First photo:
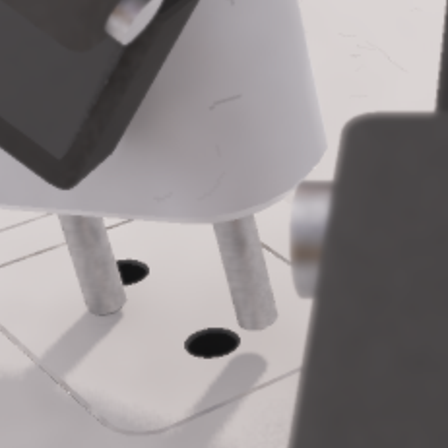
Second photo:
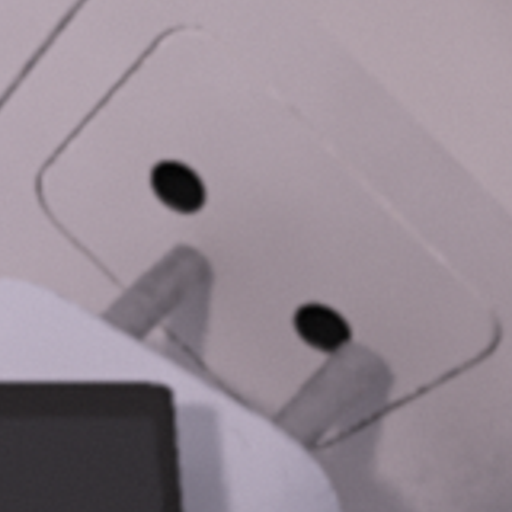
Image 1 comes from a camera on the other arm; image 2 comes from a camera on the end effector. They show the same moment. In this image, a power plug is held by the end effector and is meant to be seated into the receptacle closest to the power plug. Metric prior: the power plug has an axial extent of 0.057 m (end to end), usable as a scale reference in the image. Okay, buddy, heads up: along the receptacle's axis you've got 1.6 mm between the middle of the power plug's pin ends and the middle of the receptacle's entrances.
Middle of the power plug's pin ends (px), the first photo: [182, 314]
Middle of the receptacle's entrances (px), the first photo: [166, 306]
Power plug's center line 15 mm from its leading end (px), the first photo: [149, 196]
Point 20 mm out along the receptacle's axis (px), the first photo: [149, 148]
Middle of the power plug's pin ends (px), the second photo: [274, 307]
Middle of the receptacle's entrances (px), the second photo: [250, 258]
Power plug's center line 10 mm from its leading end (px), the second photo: [211, 370]
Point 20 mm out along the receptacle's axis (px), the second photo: [144, 391]
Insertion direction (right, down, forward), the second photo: [0.56, -0.64, 0.53]
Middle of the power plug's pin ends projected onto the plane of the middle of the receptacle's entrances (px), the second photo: [282, 297]
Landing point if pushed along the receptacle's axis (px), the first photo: [183, 327]
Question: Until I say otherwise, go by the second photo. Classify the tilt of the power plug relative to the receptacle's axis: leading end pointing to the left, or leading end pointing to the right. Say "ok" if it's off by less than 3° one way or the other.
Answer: Right
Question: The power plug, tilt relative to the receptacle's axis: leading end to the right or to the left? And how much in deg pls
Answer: 6.0° right
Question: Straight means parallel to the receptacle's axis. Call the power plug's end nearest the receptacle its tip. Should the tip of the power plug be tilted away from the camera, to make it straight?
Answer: Yes
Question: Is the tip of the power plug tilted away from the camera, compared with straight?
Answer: No
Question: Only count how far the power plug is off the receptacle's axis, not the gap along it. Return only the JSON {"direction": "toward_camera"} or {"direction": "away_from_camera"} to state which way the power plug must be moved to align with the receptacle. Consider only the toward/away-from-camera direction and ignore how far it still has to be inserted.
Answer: {"direction": "toward_camera"}
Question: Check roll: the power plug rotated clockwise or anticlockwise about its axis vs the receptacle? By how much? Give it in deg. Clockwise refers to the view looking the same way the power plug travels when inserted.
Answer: 28.8° anticlockwise
